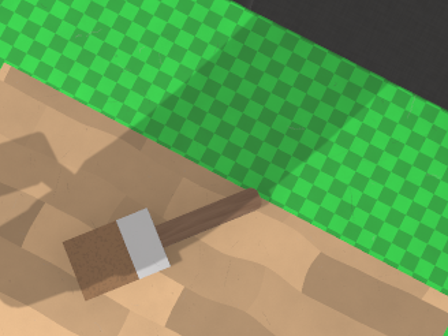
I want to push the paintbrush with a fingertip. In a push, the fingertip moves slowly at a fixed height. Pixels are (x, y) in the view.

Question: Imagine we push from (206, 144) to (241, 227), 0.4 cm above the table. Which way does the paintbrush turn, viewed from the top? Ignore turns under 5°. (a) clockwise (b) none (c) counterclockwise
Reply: a
